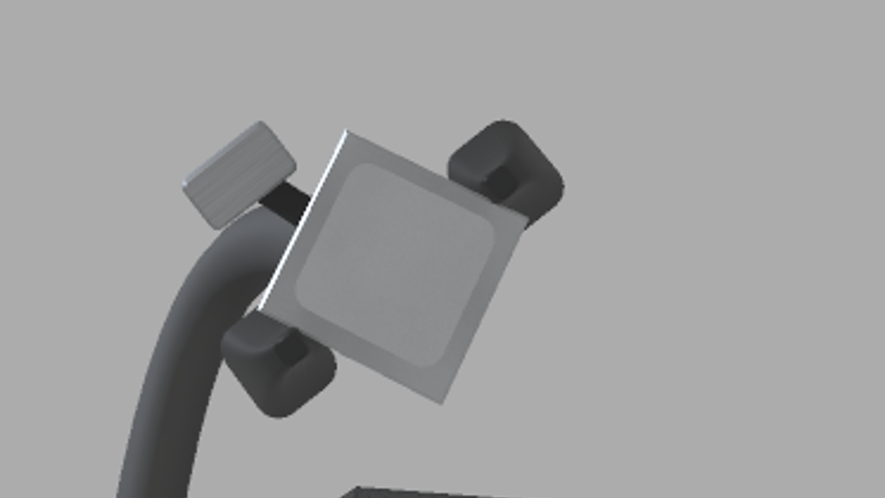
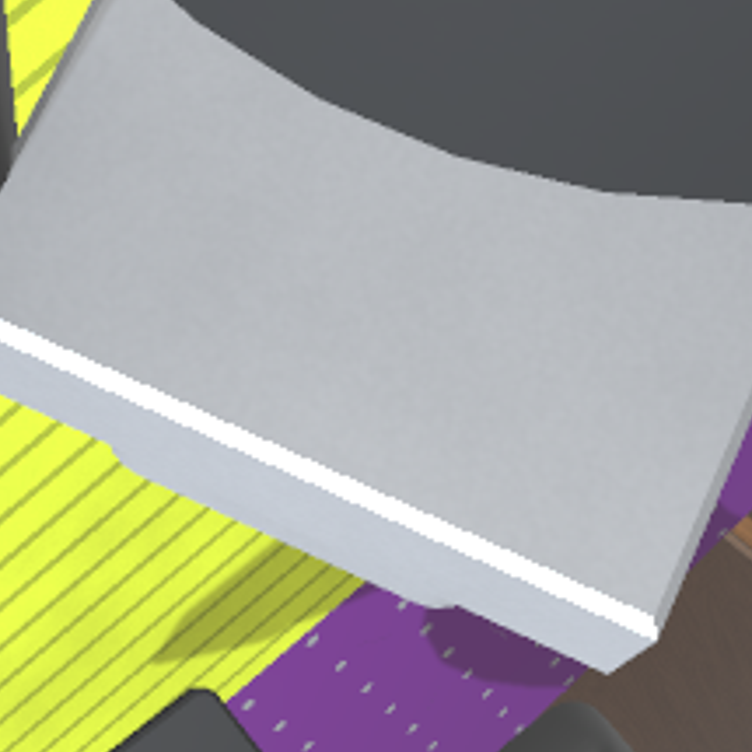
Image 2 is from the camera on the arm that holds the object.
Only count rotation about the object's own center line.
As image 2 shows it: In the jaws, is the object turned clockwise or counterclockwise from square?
clockwise

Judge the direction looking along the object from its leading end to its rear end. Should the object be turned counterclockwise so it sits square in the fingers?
no

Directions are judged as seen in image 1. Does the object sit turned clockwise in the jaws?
no
